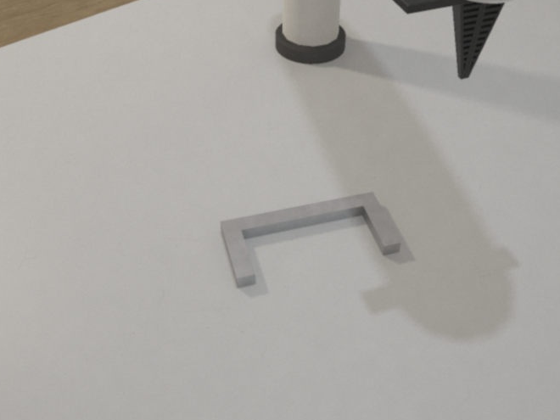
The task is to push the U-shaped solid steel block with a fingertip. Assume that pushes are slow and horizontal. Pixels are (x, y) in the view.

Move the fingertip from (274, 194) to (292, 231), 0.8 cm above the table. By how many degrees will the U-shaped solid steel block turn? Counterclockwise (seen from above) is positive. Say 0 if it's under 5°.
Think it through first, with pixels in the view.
In the view, it goes mostly down.
The center of mass is at (305, 227).
The push's line passes left of the center of mass.
Pushing down, left of the center of mass, turns it counterclockwise.
Answer: 15
